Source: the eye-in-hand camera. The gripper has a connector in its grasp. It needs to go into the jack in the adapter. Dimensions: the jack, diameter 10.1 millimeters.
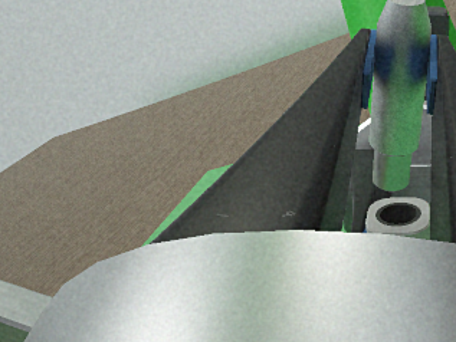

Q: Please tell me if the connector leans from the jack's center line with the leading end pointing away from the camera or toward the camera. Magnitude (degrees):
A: Away, 9 deg

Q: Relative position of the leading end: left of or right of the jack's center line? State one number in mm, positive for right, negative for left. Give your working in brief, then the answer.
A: Leading end at x=390, y=183, jack at x=398, y=214
Gap along the axis ≈ 10.6 mm
Pushed straight in, it lands at x=393, y=216
Its miss has a component of 5.5 px left
Scale that way ≈ 3.69 px/mm
Offset = 5.5 / 3.69 = 1.5 mm
Answer: -1.5

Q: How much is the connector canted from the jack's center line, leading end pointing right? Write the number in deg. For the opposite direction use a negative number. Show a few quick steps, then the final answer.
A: Leading end at x=390, y=183
50 mm back along its center line: x=405, y=12
If it were straight, that would be at x=376, y=2
The difference has a component of 27.6 px right
At about 4.24 px/mm, that's 27.6 / 4.24 = 6.5 mm
Its back end leans asin(6.5 / 50) = 7° that way, so its leading end points left
Answer: -7

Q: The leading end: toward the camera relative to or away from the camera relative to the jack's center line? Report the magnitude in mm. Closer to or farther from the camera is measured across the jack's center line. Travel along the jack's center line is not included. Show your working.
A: Leading end at x=390, y=183, jack at x=398, y=214
Gap along the axis ≈ 10.6 mm
Pushed straight in, it lands at x=393, y=216
Its miss has a component of 2.2 px toward the camera
Scale that way ≈ 1.91 px/mm
Offset = 2.2 / 1.91 = 1.2 mm
Answer: Toward, 1.2 mm
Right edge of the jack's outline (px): x=416, y=212
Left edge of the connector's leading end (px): x=377, y=183
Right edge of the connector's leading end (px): x=403, y=184
